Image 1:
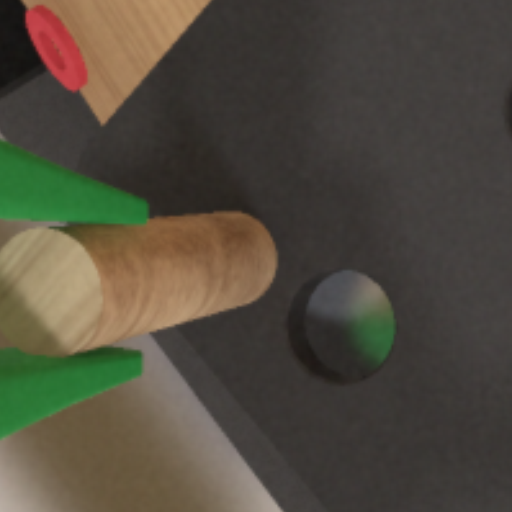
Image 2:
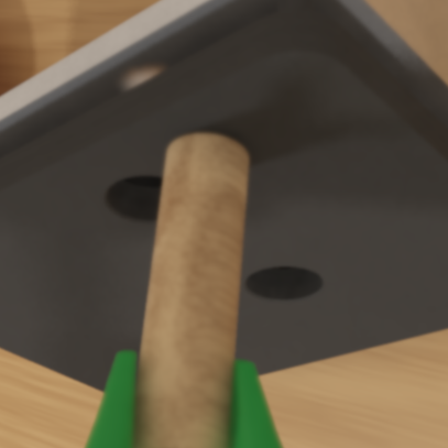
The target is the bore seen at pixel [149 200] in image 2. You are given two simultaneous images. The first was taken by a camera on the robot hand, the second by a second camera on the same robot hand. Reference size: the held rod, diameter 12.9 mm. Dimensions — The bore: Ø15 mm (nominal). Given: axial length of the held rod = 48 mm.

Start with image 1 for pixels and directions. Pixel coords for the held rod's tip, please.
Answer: (232, 258)
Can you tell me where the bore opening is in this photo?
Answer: (338, 325)
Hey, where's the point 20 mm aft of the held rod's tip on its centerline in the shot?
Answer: (168, 270)
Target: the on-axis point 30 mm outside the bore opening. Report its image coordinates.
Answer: (250, 341)
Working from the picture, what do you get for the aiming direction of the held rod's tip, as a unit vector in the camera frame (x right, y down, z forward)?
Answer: [0.38, -0.14, 0.91]
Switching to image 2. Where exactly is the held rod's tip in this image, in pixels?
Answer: (207, 157)
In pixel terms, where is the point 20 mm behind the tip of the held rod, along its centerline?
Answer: (195, 271)
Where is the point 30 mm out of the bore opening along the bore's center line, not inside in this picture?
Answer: (140, 367)
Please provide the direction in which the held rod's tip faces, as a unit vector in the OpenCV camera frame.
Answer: [0.14, -0.83, 0.54]
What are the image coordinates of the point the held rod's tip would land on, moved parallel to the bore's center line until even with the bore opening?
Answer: (207, 153)
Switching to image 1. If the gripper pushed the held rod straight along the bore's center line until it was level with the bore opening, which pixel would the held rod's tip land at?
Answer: (234, 258)
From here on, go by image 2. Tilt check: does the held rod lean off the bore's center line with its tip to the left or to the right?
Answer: Right
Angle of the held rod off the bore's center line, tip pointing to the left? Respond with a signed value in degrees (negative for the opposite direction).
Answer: -4
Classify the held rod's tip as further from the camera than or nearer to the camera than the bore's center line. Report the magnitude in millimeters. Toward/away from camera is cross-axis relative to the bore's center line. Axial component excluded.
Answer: 14.9 mm nearer
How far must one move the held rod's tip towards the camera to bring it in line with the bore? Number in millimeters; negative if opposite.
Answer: -14.9
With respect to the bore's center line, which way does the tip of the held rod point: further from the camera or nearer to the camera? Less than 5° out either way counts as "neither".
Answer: neither
